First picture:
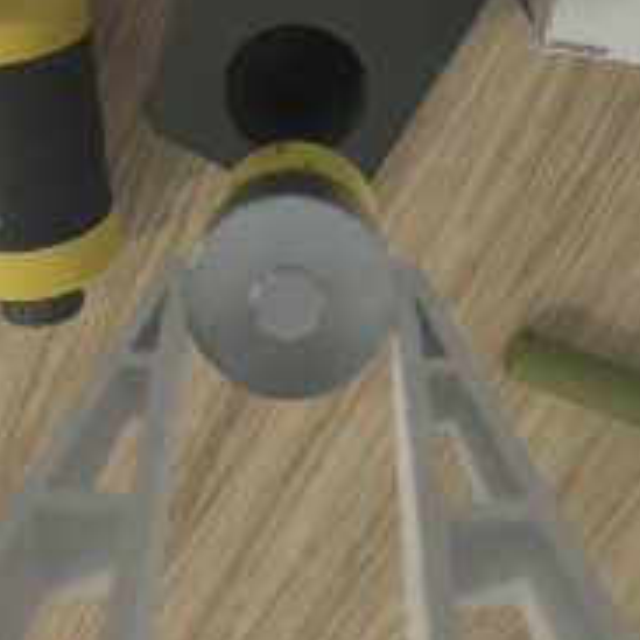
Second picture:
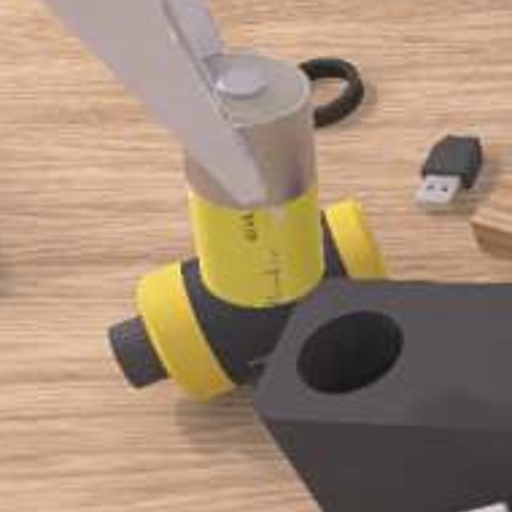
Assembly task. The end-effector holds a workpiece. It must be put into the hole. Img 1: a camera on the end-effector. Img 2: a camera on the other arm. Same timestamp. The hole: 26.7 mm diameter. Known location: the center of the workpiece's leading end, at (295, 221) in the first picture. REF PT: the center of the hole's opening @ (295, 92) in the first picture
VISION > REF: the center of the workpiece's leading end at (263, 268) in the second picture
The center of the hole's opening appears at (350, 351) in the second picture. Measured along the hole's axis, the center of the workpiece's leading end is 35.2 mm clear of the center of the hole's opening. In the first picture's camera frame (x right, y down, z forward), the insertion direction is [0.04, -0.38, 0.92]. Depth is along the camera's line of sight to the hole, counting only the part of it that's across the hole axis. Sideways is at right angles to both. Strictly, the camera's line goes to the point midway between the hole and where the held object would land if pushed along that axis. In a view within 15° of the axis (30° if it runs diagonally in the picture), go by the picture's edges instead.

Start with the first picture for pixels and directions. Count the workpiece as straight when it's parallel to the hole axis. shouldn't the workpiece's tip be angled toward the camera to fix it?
yes
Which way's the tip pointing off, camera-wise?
Away from the camera.
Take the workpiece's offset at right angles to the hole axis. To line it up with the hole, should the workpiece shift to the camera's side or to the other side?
the camera's side
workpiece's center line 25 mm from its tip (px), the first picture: (293, 255)
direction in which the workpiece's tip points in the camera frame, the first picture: [0.05, -0.10, 0.99]
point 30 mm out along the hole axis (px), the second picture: (306, 271)
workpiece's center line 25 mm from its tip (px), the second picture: (253, 182)
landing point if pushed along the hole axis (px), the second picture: (318, 363)
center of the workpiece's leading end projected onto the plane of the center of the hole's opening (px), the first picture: (297, 132)
